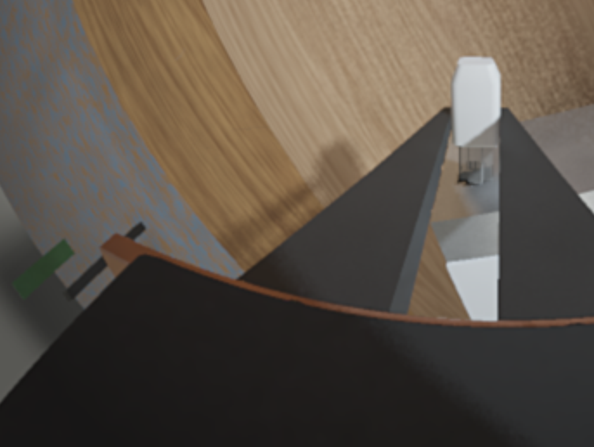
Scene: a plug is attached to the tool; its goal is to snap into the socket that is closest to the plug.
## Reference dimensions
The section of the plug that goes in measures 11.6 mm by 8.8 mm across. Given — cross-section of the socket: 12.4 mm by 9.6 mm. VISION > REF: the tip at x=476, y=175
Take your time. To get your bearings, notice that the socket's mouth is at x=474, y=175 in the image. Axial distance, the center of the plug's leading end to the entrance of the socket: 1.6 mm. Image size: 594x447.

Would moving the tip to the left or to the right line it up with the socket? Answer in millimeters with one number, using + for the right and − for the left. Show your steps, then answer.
Tip at x=476, y=175, socket at x=474, y=175
Gap along the axis ≈ 1.6 mm
Pushed straight in, it lands at x=477, y=178
Its miss has a component of 2.2 px to the right
Scale that way ≈ 2.73 px/mm
Offset = 2.2 / 2.73 = 0.8 mm
Answer: -0.8

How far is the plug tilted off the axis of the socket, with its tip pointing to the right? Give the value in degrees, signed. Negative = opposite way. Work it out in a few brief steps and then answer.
Tip at x=476, y=175
30 mm back along its center line: x=475, y=99
If it were straight, that would be at x=453, y=101
The difference has a component of 21.9 px to the right
At about 2.99 px/mm, that's 21.9 / 2.99 = 7.3 mm
Its back end leans asin(7.3 / 30) = 14° that way, so its tip points to the left
Answer: -14

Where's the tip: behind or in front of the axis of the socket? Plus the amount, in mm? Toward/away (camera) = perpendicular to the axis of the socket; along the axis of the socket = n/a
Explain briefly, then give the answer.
Tip at x=476, y=175, socket at x=474, y=175
Gap along the axis ≈ 1.6 mm
Pushed straight in, it lands at x=477, y=178
Its miss has a component of 4.6 px toward the viewer
Scale that way ≈ 1.38 px/mm
Offset = 4.6 / 1.38 = 3.3 mm
Answer: In front, 3.3 mm
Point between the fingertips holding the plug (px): x=476, y=112
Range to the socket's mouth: 15.2 cm
